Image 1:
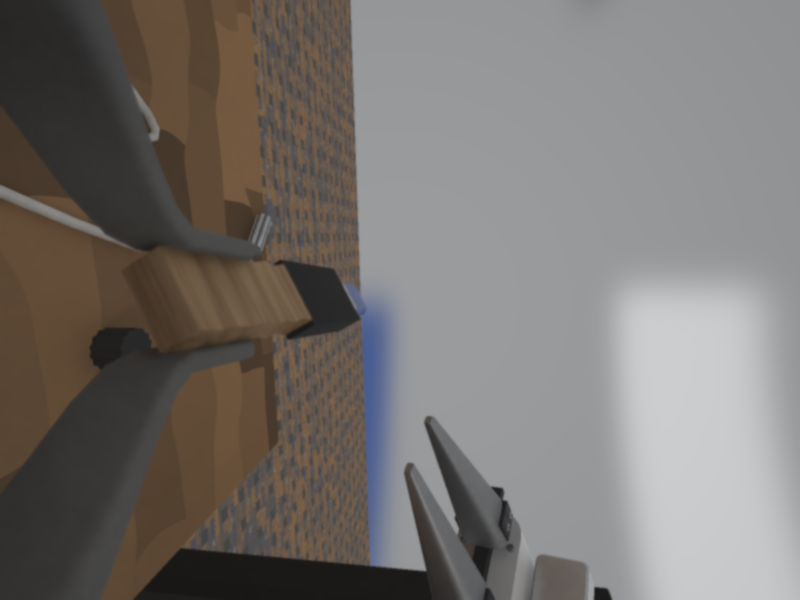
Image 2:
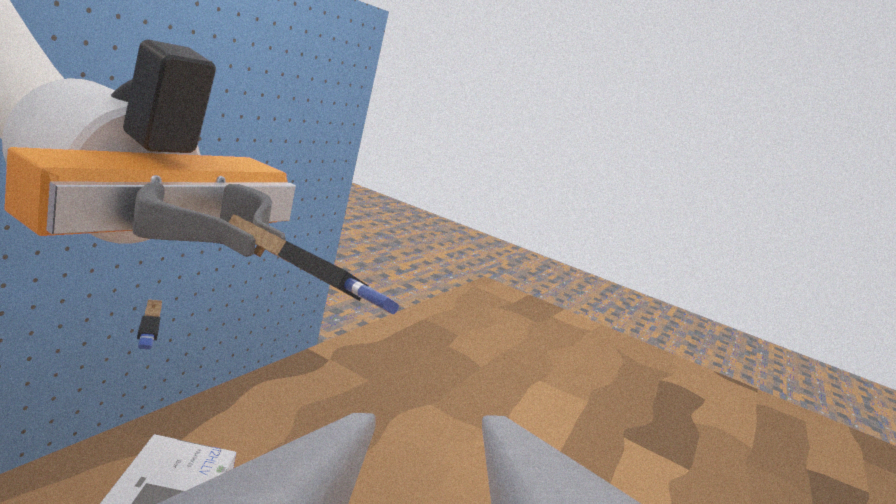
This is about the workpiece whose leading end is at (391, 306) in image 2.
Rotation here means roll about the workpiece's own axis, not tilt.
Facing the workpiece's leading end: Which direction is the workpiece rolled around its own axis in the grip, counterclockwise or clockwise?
Clockwise

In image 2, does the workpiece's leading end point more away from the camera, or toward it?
Toward

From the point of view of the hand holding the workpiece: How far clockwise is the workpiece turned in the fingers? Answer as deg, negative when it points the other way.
-29

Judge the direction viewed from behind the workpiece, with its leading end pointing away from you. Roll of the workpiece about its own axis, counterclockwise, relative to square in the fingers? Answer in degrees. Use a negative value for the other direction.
29

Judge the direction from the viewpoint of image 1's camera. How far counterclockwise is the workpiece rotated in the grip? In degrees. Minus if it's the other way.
29
